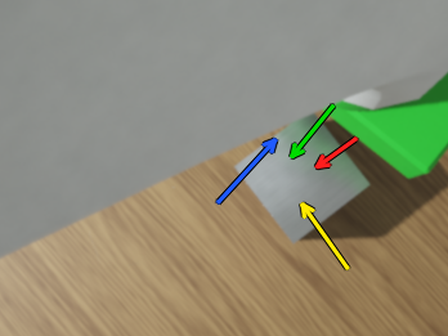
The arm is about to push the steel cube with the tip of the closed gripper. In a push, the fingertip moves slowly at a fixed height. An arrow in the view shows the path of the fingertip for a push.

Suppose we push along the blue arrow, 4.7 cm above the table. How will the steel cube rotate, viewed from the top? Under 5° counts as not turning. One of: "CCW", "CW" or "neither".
CW
